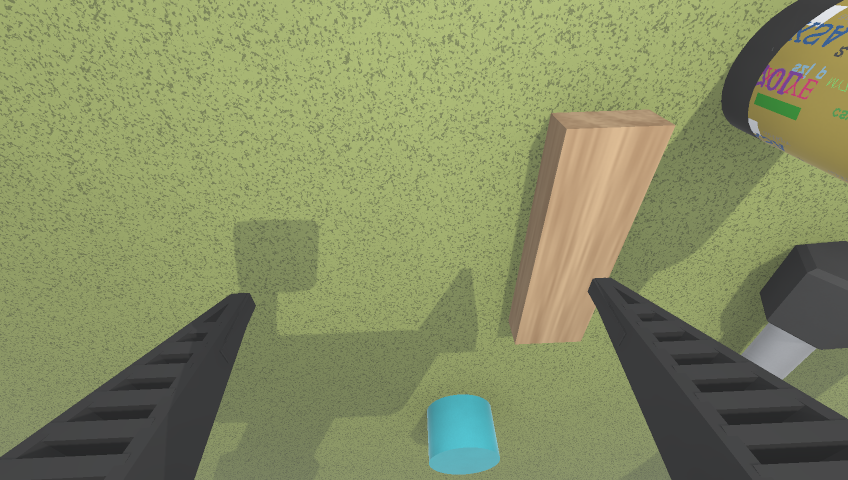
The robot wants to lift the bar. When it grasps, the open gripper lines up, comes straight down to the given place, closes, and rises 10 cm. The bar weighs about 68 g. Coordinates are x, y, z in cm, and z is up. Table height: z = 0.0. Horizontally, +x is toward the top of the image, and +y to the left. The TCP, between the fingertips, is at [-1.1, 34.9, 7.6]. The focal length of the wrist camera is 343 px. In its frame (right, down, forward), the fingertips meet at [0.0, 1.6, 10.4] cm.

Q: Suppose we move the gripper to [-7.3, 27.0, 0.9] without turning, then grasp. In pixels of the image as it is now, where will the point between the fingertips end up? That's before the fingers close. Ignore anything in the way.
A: [555, 275]

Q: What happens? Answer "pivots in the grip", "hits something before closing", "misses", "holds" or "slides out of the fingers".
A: holds

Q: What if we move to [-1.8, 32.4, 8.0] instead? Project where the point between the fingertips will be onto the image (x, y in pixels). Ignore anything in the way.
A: [503, 312]

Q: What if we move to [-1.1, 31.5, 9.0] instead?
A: [549, 327]
